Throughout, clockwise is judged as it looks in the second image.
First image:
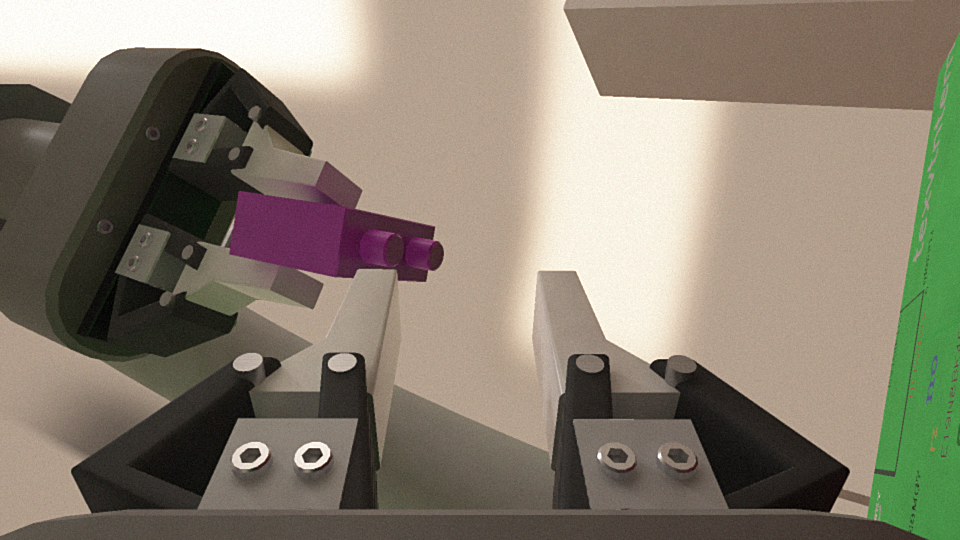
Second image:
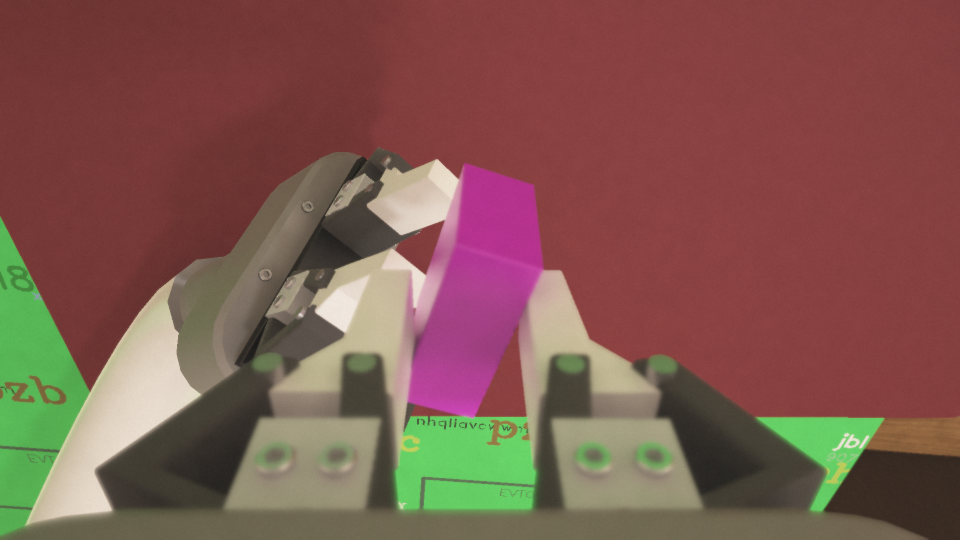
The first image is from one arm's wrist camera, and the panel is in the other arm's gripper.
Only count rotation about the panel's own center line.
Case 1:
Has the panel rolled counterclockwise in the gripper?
no
